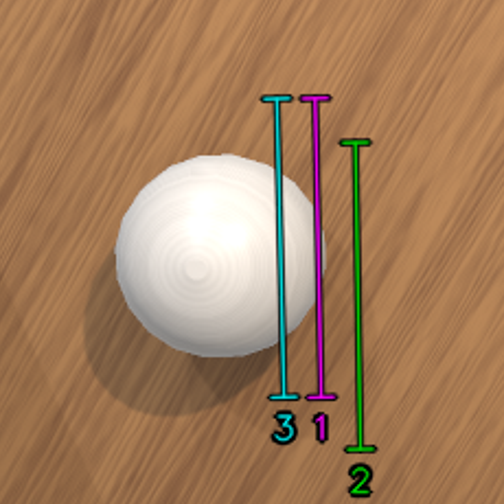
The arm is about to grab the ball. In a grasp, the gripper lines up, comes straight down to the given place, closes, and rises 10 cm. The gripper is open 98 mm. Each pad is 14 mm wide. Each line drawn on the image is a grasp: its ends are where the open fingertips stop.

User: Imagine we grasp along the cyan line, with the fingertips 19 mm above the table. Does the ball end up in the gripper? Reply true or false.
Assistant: true
